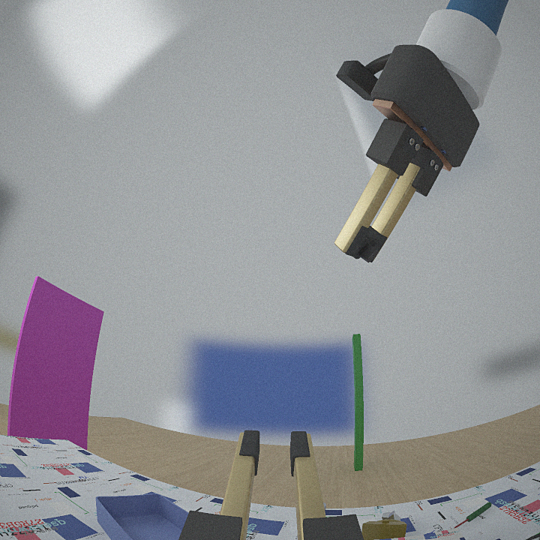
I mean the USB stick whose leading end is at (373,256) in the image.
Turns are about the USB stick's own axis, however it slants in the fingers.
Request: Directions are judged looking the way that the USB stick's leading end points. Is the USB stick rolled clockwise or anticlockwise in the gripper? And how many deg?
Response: 30° anticlockwise
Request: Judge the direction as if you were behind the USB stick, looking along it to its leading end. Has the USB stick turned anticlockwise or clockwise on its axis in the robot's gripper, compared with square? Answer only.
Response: Anticlockwise
